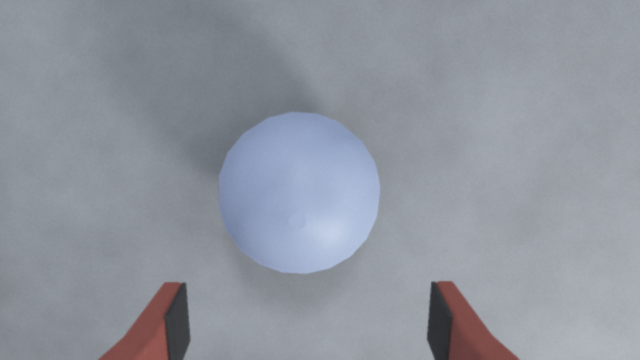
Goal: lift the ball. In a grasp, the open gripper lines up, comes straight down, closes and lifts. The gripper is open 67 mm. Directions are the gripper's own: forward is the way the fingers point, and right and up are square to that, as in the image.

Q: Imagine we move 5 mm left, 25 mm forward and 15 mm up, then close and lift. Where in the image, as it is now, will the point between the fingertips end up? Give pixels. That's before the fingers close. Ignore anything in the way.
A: [292, 226]

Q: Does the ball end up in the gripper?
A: No

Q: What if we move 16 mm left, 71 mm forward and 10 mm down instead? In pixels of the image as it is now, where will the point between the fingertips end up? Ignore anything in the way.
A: [272, 243]

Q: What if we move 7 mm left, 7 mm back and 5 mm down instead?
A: [283, 342]

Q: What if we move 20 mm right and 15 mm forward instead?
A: [374, 284]

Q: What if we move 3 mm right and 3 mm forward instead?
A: [318, 304]

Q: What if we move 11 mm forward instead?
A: [309, 291]
